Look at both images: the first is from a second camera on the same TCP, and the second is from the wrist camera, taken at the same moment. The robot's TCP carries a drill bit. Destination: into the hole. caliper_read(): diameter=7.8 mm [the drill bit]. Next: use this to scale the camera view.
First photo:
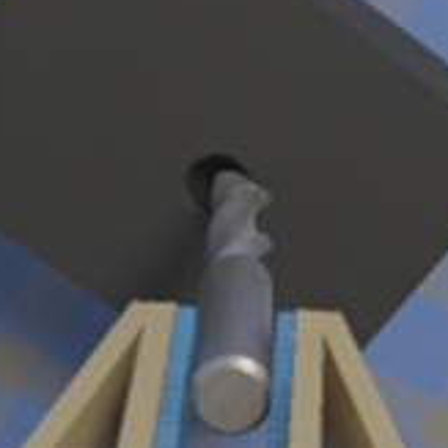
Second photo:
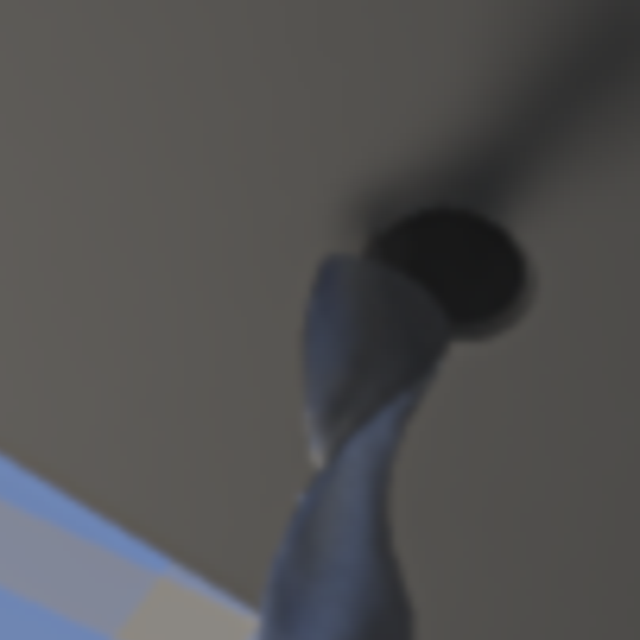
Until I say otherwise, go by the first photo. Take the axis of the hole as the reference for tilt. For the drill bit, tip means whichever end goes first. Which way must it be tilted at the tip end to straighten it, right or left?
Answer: left
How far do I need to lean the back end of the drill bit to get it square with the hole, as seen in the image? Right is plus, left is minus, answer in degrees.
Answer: 2°
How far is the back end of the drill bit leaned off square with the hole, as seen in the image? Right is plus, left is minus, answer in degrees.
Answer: -2°
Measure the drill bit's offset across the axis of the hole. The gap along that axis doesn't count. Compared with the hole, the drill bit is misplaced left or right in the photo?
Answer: Right
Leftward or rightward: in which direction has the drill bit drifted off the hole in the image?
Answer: Rightward
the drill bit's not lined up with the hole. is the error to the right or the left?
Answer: to the right
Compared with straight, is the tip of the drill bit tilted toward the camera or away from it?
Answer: The tip is tilted 6° away from the camera.
